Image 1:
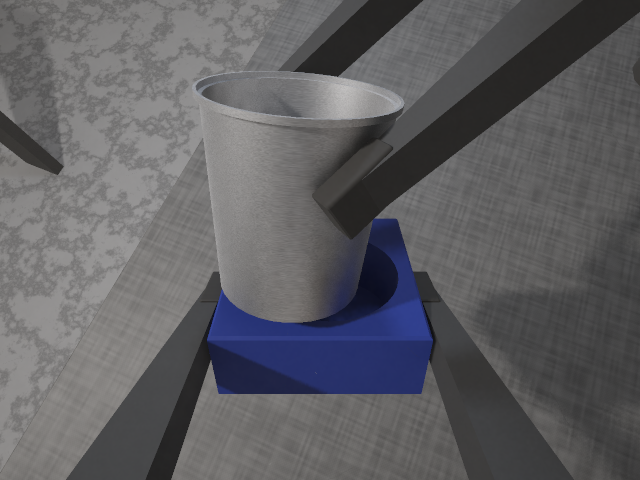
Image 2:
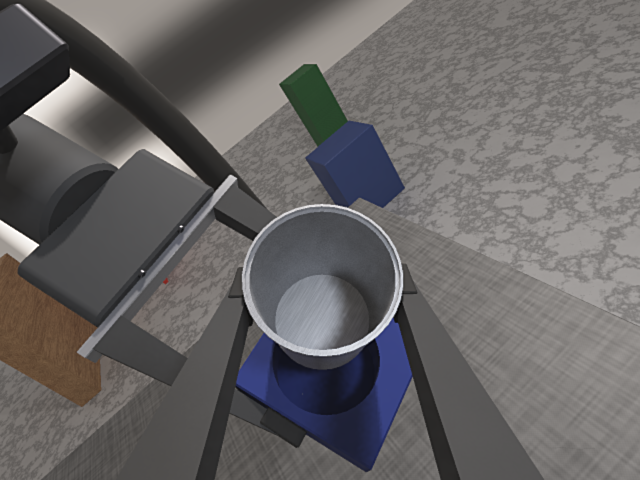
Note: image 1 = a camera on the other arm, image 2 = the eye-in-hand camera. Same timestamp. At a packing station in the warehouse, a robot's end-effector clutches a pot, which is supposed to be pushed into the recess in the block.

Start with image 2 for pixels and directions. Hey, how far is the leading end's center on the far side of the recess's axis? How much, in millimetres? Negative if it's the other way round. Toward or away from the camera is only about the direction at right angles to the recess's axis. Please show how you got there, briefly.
Image 2: leading end at (322, 319), recess at (326, 357)
Image 1: leading end at (290, 276), recess at (329, 272)
Let g be the gap along the axis, d the offset away from image 2's camera, and s the offset to the right in image 2
s ≈ -1.9 mm
In image 2 it looks 20.0 mm out along the axis: 0.26 g + 0.97 d + 0.02 s = 20.0
In image 1 it looks -1.9 mm out along the axis: 0.78 g - 0.32 d + 0.53 s = -1.9
Solving: g = 6.6 mm, d = 18.9 mm
So: 18.9
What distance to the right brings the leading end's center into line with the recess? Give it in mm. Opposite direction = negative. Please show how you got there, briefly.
Leading end at (322, 319), recess at (326, 357)
Gap along the axis ≈ 6.7 mm
Pushed straight in, it lands at (322, 323)
Its miss has a component of 3.5 px to the left
Scale that way ≈ 1.83 px/mm
Offset = 3.5 / 1.83 = 1.9 mm
So: 1.9
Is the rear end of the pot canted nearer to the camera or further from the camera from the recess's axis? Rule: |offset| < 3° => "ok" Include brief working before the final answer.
If it were straight, the pot would be seen about 20° from end-on
It's seen about 15° from end-on
Its rear end leans 20 - 15 = 5° nearer to the camera, so its leading end points further from the camera
So: nearer
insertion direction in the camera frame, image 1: [0.00, 0.83, 0.56]
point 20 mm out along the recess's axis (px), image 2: (326, 346)
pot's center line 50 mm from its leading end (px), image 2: (322, 289)
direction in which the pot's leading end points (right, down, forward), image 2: [0.00, 0.43, 0.90]
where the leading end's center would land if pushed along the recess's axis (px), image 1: (290, 289)
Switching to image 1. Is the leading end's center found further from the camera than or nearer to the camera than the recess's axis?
nearer
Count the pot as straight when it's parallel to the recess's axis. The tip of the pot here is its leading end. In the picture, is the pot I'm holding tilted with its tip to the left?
Yes
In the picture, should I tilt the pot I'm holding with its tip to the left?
No
